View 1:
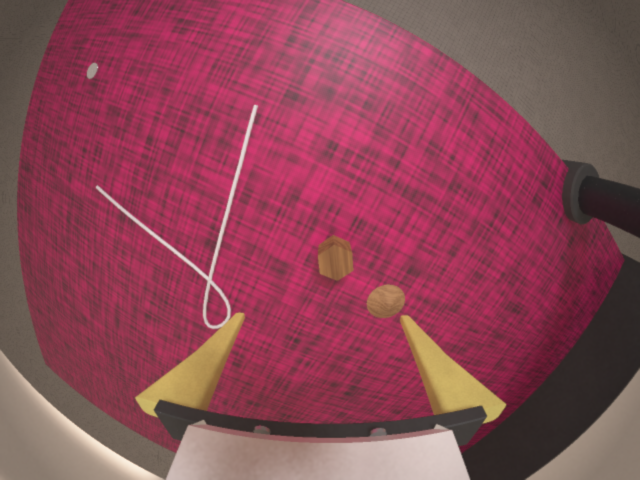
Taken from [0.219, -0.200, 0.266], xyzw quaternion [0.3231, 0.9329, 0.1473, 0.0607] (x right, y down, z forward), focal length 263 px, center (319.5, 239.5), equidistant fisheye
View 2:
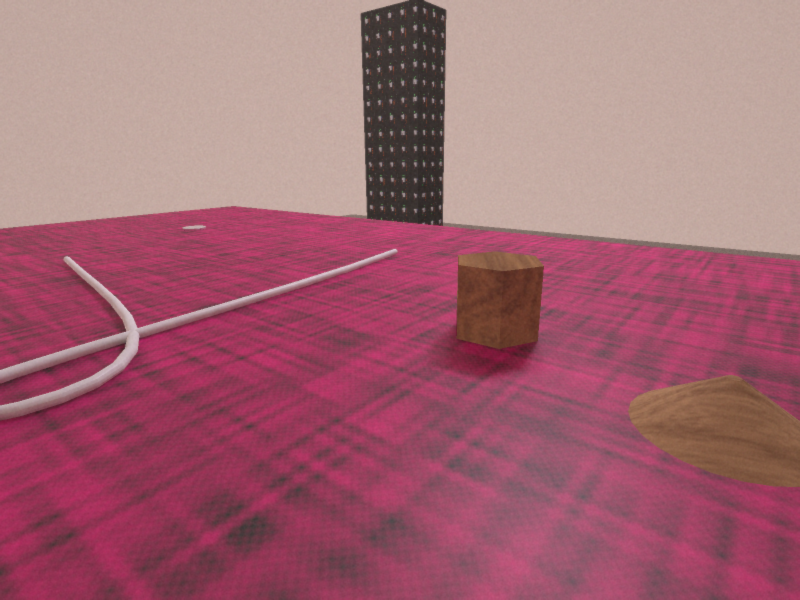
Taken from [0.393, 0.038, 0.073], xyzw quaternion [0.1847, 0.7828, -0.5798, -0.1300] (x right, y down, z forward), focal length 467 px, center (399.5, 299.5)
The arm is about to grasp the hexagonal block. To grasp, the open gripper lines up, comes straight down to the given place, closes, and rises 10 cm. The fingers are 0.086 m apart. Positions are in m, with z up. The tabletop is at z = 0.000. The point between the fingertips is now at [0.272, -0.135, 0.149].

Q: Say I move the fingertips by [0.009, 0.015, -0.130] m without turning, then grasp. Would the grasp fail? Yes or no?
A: No

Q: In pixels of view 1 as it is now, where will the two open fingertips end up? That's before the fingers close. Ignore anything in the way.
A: [283, 257] and [368, 258]

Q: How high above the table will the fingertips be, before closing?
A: 0.019 m

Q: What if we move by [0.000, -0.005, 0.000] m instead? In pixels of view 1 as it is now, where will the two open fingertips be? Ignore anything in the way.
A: [238, 309] and [395, 312]

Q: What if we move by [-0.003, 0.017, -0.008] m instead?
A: [271, 324] and [414, 324]
